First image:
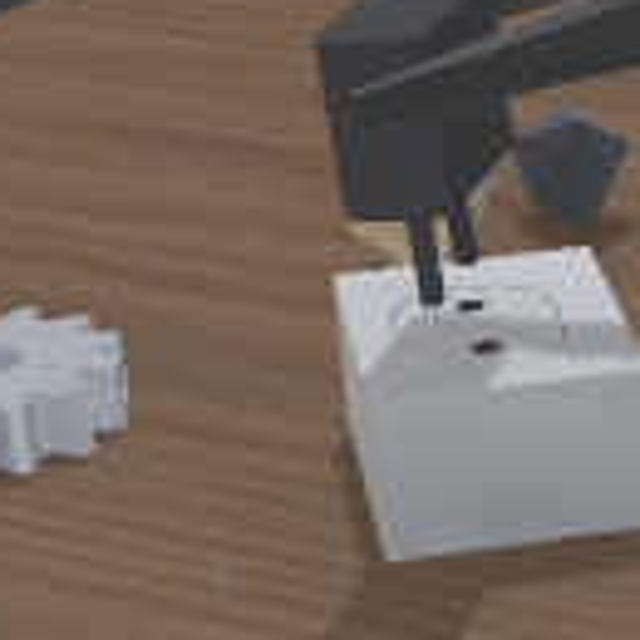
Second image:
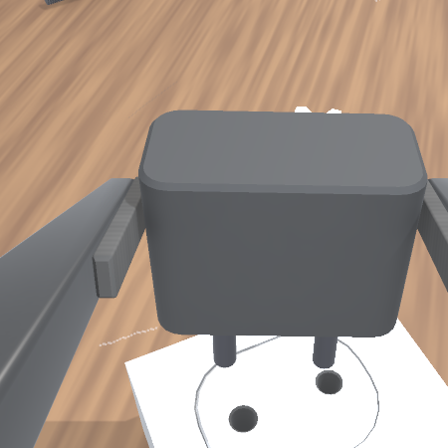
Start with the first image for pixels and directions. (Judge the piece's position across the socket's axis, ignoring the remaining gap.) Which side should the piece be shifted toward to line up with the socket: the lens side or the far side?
the far side
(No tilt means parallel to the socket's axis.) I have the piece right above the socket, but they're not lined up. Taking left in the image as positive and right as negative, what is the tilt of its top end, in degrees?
4°
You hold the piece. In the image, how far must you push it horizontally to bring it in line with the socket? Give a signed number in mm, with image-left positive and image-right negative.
-4.1 mm
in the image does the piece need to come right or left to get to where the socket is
right
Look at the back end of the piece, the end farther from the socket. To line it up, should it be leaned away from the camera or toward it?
Toward it
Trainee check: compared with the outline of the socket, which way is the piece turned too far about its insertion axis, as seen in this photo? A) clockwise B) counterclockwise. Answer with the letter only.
A
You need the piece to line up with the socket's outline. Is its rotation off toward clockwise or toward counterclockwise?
It's off toward clockwise.
